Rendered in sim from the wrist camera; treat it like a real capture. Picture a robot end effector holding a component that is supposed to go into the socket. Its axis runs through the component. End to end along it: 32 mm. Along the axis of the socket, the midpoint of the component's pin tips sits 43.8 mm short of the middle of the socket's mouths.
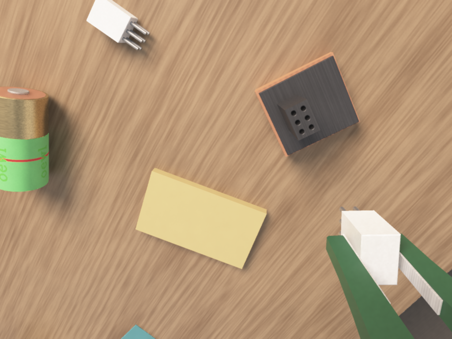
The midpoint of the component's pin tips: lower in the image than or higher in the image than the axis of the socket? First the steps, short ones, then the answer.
Tip at (348, 221), socket at (302, 120)
Gap along the axis ≈ 43.8 mm
Pushed straight in, it lands at (319, 184)
Its miss has a component of 63.8 px down in the image
Scale that way ≈ 1.94 px/mm
Offset = 63.8 / 1.94 = 32.9 mm
Answer: Lower

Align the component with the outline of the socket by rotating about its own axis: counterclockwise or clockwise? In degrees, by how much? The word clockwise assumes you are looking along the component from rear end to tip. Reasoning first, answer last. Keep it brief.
Across its tip, its midline runs from (339, 221) to (356, 221)
Matched to the socket, that would run from (340, 224) to (355, 217)
So it's rolled about 24° clockwise
Answer: 24° counterclockwise

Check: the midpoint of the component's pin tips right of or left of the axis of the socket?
Right

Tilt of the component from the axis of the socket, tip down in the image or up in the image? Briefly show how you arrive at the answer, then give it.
Tip at (348, 221)
30 mm back along its center line: (376, 256)
If it were straight, that would be at (381, 264)
The difference has a component of 7.4 px up in the image
At about 2.92 px/mm, that's 7.4 / 2.92 = 2.5 mm
Its rear end leans asin(2.5 / 30) = 5° that way, so its tip points down in the image
Answer: Down
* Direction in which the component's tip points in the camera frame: [0.06, -0.21, 0.98]
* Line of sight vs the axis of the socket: 15°
